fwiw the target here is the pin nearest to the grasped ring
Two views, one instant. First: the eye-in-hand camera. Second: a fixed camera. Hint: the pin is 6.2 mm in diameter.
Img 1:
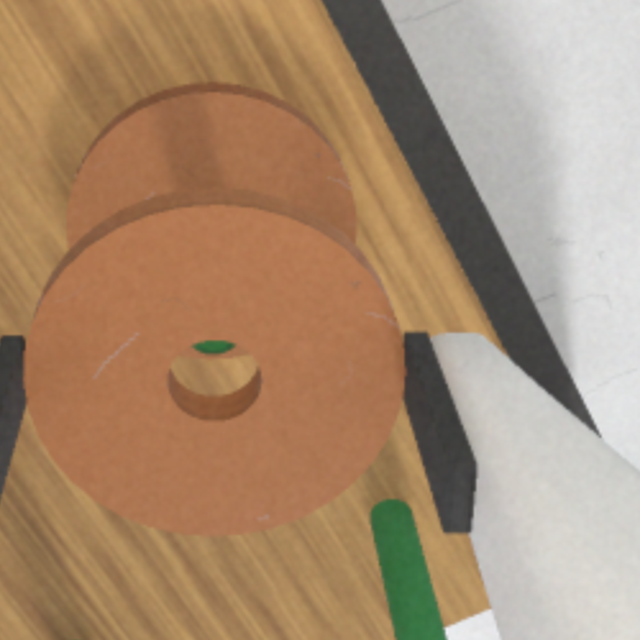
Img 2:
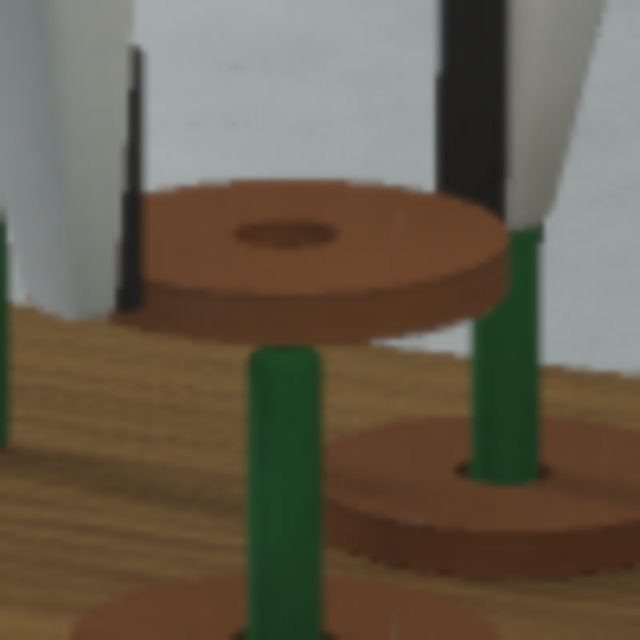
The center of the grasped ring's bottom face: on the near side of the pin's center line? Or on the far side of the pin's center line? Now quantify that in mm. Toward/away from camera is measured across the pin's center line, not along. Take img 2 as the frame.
0 mm
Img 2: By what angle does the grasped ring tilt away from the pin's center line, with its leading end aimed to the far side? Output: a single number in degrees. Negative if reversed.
0
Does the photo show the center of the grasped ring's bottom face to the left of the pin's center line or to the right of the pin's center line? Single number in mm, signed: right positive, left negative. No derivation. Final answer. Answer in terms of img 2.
0
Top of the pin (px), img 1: (213, 334)
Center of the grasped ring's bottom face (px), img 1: (214, 356)
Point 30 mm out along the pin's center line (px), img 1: (217, 523)
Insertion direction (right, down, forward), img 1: [0.00, -0.38, 0.93]
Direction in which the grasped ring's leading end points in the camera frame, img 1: [-0.01, -0.38, 0.93]
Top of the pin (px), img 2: (285, 344)
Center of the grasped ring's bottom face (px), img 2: (287, 287)
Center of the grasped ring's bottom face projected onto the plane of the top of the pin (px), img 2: (287, 345)
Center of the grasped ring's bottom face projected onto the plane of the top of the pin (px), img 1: (213, 332)
